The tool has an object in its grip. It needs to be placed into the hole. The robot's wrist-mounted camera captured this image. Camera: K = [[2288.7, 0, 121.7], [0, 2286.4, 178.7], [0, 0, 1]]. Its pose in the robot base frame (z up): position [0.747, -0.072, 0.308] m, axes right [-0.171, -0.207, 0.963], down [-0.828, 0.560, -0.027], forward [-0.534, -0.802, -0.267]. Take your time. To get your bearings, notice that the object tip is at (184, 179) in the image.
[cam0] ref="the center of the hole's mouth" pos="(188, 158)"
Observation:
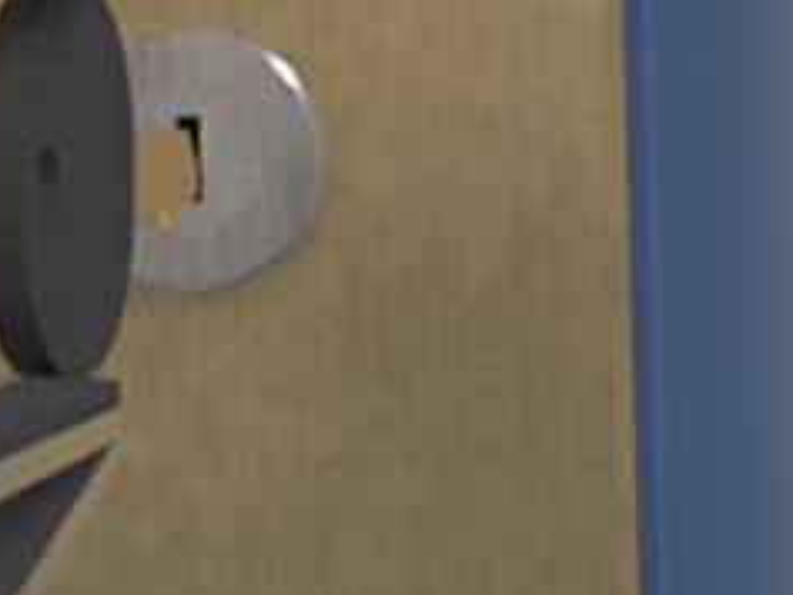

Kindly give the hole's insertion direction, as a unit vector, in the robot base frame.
[-0.56, -0.83, 0.00]

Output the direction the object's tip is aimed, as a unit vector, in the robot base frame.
[-0.56, -0.83, 0.00]

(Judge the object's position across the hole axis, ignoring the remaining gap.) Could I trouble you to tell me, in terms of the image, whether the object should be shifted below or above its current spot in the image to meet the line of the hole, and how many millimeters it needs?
Above, 1.7 mm

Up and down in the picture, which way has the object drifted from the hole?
Down

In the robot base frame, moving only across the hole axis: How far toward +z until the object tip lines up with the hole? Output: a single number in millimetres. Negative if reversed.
-4.3
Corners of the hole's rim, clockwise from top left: (175, 115), (200, 114), (202, 201), (177, 202)
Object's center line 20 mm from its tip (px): (111, 179)
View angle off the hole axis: 14 degrees
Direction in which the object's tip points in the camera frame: [0.27, 0.00, 0.96]
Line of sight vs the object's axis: 14 degrees

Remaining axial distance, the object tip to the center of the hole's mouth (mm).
Hard to tell from nearly end-on: roughly 11 to 31 mm. A look from the side would help.
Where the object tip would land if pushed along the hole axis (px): (239, 179)
